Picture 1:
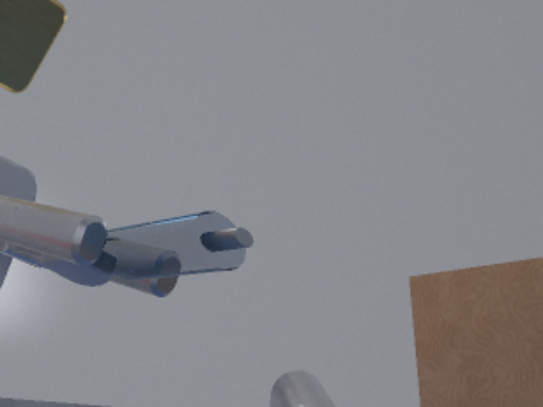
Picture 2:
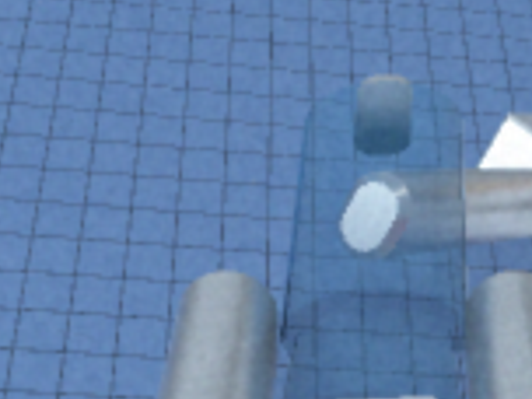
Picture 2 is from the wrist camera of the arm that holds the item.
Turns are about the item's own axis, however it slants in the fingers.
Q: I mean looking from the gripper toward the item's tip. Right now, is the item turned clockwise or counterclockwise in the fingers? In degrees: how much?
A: Counterclockwise, 7°
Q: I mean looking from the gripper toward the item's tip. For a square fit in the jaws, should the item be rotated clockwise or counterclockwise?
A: Clockwise
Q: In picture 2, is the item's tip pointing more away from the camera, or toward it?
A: Away
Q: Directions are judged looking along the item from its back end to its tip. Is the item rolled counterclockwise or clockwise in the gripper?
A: Counterclockwise
